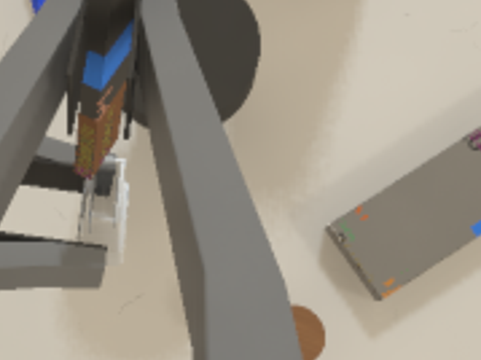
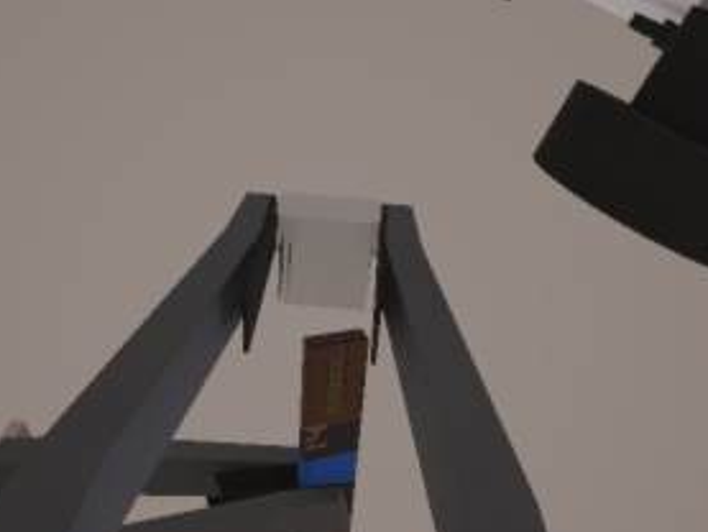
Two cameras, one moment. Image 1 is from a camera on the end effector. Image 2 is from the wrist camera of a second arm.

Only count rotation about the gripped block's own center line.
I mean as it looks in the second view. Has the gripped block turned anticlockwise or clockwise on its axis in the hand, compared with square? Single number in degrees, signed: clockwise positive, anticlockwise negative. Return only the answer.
-23

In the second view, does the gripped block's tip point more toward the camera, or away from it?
Toward
